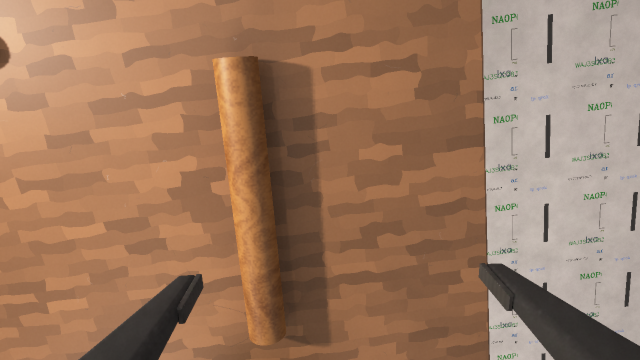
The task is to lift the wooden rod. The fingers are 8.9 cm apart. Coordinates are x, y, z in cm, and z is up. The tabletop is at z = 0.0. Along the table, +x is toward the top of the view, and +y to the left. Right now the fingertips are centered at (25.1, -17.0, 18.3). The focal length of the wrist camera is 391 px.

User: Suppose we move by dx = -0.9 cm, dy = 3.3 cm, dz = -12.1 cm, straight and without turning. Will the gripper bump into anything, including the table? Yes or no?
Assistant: No
